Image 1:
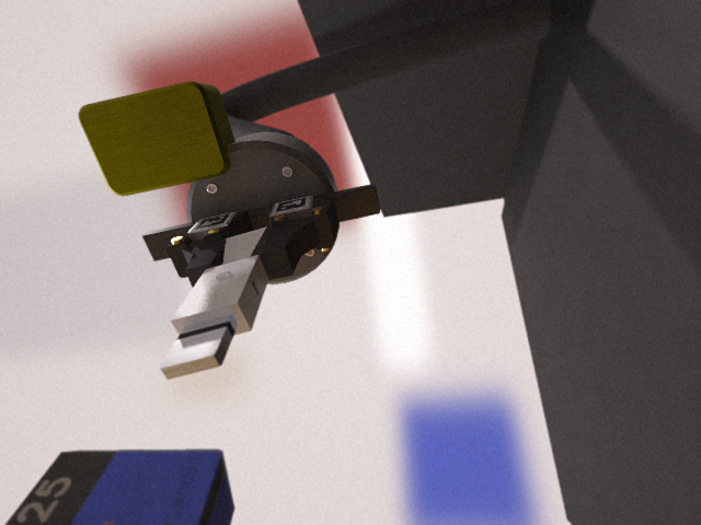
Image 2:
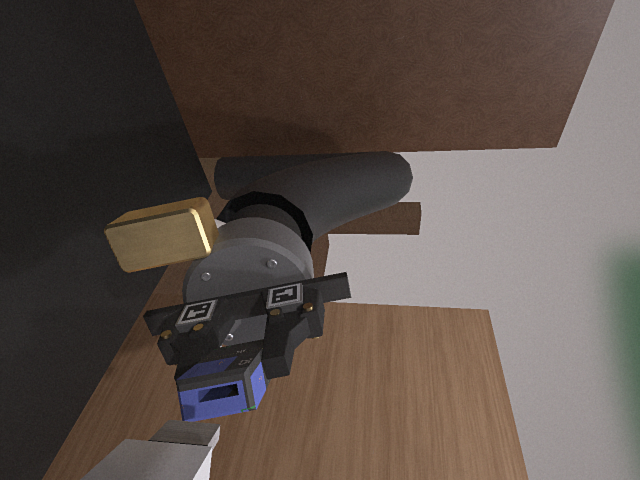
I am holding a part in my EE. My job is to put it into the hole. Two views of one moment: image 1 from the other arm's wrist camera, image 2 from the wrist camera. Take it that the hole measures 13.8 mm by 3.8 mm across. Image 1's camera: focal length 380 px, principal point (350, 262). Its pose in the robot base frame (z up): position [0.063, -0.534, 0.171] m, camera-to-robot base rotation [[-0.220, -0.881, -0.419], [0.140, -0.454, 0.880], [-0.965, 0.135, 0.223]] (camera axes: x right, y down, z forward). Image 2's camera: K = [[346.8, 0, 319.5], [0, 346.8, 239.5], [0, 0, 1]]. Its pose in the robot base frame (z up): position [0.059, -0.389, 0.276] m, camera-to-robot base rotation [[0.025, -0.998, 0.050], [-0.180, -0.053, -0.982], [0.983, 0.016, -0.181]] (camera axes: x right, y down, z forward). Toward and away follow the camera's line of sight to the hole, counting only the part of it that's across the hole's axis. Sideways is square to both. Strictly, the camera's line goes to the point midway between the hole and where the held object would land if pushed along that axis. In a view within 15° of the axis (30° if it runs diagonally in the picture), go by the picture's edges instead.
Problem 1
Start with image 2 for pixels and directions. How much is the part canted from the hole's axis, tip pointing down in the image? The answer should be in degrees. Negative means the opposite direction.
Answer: 1
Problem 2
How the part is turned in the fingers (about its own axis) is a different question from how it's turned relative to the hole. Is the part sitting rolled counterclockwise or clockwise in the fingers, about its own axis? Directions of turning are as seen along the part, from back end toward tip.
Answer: clockwise
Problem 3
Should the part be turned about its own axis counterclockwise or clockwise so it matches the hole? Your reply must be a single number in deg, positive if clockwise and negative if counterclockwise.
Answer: -16
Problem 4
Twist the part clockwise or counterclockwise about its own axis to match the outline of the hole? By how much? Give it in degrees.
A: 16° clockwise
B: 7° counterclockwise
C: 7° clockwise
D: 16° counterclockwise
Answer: D
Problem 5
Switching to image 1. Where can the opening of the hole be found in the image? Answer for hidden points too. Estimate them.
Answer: (147, 469)
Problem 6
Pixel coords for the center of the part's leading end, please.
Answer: (190, 367)
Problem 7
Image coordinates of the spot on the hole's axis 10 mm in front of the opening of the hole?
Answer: (172, 421)
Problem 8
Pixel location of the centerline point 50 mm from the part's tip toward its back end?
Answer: (240, 268)
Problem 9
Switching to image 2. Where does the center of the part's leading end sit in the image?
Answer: (194, 428)
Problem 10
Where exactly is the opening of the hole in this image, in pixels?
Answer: (217, 393)
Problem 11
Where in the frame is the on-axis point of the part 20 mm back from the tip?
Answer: (157, 476)
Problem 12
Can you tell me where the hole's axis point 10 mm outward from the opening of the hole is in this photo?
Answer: (206, 406)
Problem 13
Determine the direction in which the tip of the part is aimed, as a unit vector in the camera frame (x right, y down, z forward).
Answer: [0.00, 0.06, 1.00]
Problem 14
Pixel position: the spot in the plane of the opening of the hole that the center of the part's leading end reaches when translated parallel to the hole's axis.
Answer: (223, 391)
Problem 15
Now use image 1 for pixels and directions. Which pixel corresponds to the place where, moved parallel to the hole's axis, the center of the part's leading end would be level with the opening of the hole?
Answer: (134, 468)
